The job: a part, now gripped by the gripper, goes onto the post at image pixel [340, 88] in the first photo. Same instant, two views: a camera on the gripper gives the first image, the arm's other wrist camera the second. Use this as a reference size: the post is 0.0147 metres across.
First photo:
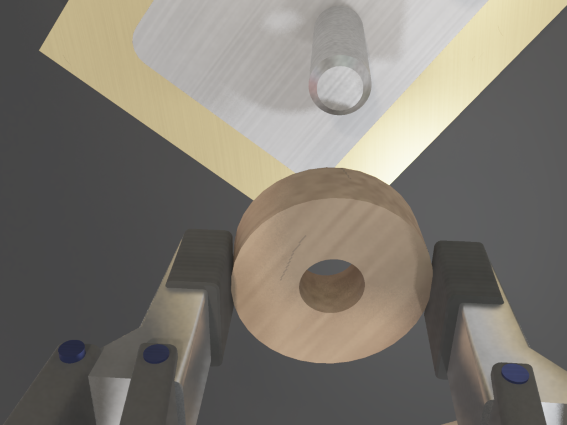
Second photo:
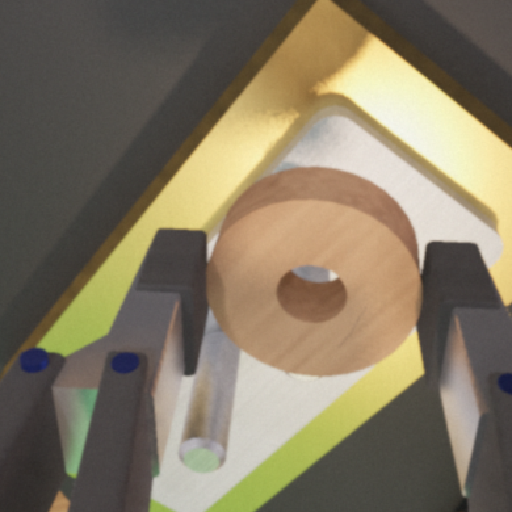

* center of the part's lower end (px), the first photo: (327, 250)
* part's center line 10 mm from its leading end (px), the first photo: (330, 272)
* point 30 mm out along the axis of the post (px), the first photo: (341, 140)
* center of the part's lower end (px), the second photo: (317, 255)
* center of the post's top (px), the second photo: (305, 365)
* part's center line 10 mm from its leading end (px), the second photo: (313, 279)
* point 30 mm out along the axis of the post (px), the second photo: (303, 452)
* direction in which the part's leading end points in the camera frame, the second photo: [0.14, -0.49, 0.86]
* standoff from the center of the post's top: 7 mm
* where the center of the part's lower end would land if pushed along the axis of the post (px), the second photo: (317, 239)
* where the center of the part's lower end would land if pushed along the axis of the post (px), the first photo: (327, 236)
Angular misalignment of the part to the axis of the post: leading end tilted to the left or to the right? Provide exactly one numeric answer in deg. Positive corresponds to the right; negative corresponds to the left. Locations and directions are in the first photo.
-5
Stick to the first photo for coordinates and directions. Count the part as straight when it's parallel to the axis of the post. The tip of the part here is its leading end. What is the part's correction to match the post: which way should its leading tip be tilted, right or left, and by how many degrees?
Right, 5 degrees
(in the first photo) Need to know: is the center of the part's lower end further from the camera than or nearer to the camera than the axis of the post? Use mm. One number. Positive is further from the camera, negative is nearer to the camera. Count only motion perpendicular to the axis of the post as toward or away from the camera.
40
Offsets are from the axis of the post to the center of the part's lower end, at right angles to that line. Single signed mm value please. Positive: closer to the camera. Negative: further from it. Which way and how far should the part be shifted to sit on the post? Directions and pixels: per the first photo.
40
